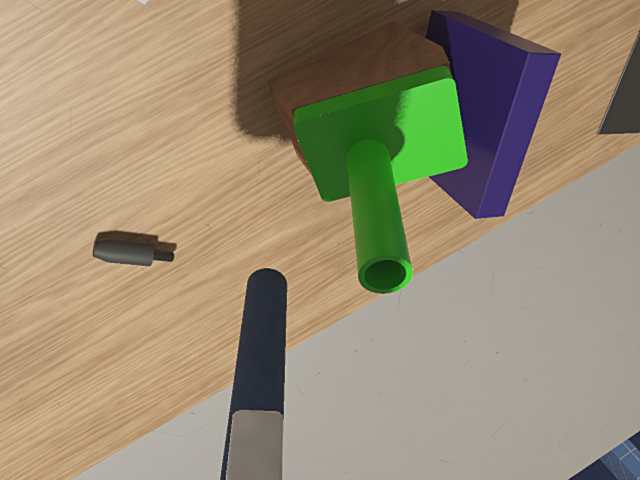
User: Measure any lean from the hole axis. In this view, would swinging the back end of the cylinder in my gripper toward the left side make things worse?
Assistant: No

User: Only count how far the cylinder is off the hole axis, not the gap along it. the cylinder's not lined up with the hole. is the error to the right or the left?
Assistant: to the left

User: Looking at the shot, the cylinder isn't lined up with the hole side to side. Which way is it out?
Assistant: Left

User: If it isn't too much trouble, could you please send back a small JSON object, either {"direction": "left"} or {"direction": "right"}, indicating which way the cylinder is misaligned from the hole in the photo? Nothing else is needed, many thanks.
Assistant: {"direction": "left"}

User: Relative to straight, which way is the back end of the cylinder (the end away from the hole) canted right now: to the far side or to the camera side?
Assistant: Camera side

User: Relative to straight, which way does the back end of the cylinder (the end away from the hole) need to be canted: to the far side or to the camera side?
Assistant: Far side

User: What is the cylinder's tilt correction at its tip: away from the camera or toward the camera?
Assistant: The tip needs 11° toward the camera.
